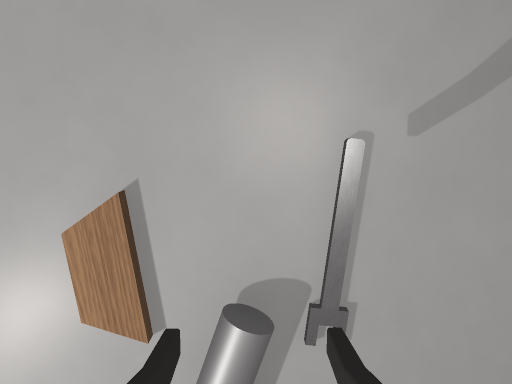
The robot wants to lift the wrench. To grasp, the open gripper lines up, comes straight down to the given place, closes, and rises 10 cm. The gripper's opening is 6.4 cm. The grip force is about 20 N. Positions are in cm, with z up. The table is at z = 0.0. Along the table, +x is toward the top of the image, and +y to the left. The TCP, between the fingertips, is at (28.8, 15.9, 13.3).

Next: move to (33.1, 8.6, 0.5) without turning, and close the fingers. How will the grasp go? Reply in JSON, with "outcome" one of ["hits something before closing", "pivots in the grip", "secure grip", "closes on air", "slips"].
{"outcome": "secure grip"}

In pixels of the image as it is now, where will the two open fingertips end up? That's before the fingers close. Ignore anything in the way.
(306, 198) and (389, 198)

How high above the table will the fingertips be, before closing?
0.5 cm

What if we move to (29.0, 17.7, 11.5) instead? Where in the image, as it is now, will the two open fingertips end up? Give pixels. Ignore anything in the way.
(149, 318) and (281, 317)

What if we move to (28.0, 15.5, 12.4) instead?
(193, 348) and (331, 347)

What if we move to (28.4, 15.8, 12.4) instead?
(186, 339) and (325, 338)

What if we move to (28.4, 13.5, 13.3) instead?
(236, 350) and (381, 349)
